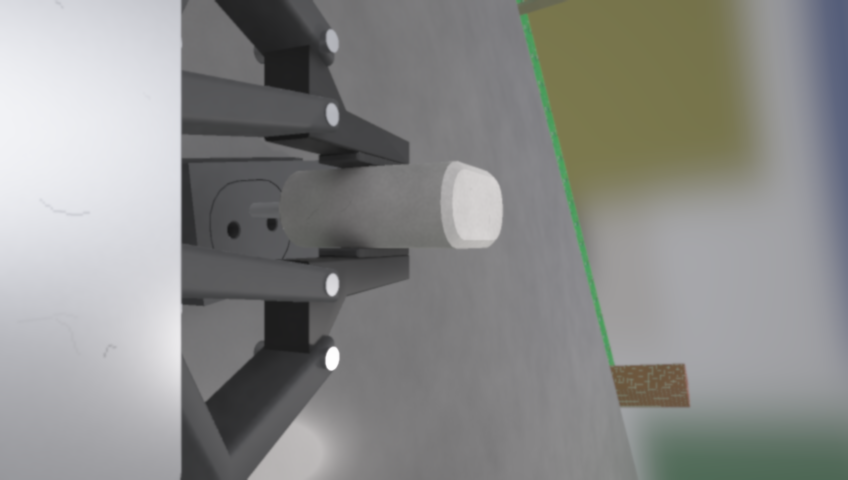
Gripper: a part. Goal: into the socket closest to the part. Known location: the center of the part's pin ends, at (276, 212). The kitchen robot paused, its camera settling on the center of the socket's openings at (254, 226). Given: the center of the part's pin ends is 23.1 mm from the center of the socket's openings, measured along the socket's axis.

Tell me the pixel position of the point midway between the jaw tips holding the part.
(391, 210)
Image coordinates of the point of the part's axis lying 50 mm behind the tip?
(429, 208)
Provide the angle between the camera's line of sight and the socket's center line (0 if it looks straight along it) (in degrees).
48.3 degrees
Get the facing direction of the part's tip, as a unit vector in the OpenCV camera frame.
[-0.91, 0.00, 0.43]
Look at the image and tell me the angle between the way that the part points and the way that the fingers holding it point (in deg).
89.2 degrees
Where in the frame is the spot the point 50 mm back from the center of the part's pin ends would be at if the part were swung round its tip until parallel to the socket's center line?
(429, 208)
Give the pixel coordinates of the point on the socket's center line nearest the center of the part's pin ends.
(309, 225)
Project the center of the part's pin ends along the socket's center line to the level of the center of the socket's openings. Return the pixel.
(217, 213)
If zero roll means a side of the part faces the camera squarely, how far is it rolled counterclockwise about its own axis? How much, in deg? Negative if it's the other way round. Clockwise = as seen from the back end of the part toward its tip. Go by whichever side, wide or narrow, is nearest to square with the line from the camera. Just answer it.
-3.5
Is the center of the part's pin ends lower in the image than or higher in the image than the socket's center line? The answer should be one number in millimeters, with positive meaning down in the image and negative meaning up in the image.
-4
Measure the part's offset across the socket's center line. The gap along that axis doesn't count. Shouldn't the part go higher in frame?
No
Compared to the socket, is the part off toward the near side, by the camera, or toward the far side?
Toward the near side, 16 mm.
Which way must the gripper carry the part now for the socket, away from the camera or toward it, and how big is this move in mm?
Away from the camera, 16 mm.
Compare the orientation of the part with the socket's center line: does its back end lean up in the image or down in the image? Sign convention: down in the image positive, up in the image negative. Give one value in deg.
0.0
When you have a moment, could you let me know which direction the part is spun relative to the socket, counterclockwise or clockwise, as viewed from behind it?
Clockwise
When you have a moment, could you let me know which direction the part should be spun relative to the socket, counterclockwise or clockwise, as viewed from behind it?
Counterclockwise
